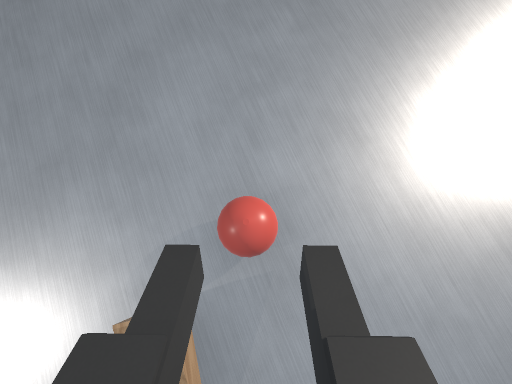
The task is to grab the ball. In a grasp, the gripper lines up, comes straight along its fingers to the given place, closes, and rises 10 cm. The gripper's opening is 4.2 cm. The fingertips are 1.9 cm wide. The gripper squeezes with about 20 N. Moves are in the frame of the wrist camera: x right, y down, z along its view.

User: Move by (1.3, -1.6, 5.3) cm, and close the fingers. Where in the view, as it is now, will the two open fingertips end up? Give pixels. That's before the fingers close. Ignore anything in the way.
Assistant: (239, 213) and (306, 214)

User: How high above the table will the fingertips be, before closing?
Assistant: 2.8 cm

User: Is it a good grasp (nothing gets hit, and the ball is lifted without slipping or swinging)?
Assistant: No
